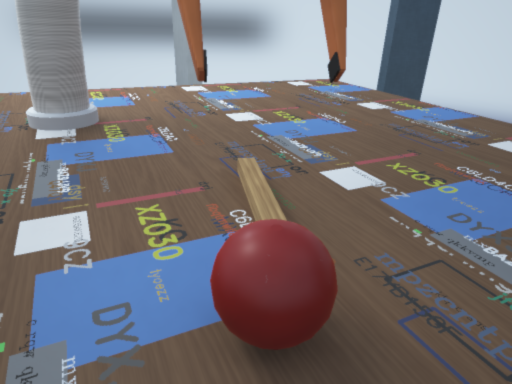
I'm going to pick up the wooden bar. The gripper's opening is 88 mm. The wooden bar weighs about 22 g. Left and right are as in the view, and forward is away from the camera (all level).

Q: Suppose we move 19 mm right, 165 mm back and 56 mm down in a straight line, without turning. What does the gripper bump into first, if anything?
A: Nothing
